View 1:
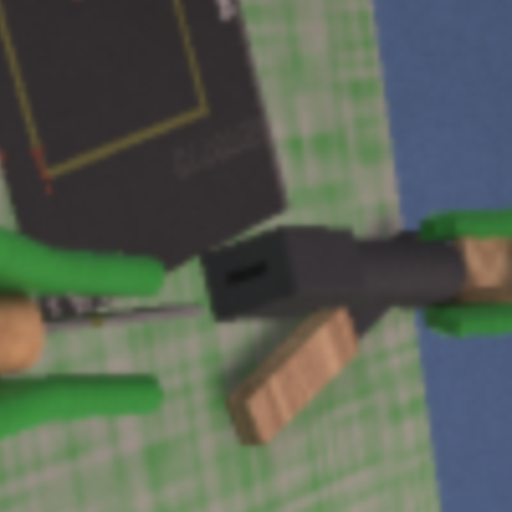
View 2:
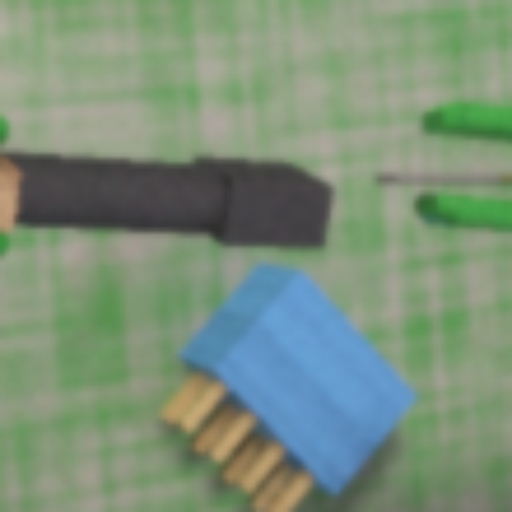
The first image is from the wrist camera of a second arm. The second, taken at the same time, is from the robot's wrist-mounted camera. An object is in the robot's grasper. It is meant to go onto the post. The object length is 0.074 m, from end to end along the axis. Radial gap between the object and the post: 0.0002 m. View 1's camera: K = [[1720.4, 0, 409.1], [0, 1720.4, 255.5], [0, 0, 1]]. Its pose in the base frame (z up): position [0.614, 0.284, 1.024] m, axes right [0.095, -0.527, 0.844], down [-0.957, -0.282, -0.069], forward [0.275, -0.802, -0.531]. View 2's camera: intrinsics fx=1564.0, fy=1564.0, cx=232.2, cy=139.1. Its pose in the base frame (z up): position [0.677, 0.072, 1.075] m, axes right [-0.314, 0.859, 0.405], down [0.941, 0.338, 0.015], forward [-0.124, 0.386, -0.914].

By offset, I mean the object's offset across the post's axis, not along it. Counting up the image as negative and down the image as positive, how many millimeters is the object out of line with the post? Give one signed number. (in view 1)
-3 mm
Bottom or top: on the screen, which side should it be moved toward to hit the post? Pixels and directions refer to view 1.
bottom
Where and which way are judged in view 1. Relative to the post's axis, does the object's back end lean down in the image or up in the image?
down
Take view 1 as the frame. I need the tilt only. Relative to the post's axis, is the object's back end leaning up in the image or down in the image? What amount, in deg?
down, 3.0 degrees
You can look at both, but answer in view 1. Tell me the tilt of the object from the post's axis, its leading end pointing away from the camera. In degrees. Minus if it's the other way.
-0.3
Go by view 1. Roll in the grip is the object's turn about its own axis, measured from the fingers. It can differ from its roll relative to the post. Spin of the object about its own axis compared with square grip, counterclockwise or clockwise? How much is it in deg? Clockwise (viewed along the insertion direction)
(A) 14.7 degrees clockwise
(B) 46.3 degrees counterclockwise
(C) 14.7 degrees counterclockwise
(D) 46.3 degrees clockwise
A
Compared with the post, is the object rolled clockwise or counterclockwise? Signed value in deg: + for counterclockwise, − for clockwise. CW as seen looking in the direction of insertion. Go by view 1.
-16.1
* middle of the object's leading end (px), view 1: [246, 273]
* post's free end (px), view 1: [183, 310]
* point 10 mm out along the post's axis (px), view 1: [247, 303]
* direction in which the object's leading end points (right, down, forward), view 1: [-0.54, -0.01, -0.84]
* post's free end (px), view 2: [385, 178]
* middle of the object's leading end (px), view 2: [308, 205]
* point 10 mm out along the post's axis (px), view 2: [309, 178]
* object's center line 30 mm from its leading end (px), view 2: [55, 190]
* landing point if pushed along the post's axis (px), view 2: [385, 204]
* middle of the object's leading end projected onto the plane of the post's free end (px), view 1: [182, 279]
